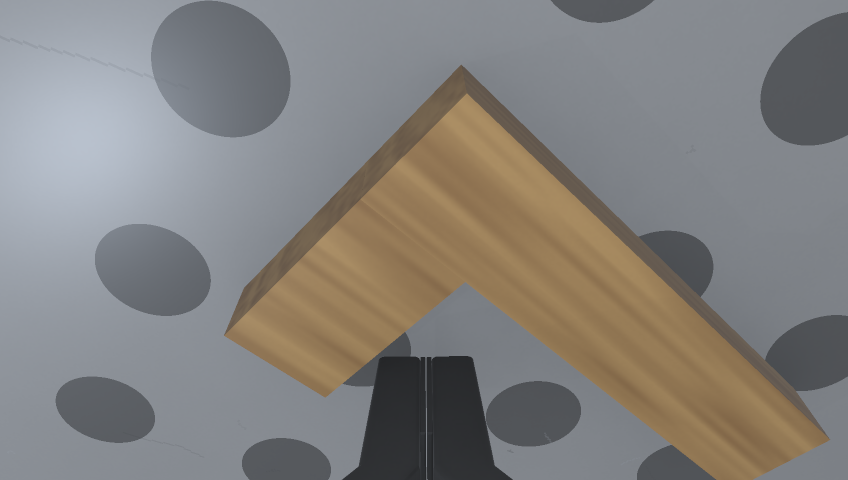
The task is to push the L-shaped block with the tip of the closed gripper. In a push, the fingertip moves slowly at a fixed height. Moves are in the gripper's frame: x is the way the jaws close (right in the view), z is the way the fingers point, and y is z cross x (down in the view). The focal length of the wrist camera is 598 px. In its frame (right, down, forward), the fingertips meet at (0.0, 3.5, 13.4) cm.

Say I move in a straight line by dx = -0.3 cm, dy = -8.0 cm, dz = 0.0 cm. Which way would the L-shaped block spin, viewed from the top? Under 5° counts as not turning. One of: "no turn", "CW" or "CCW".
CW
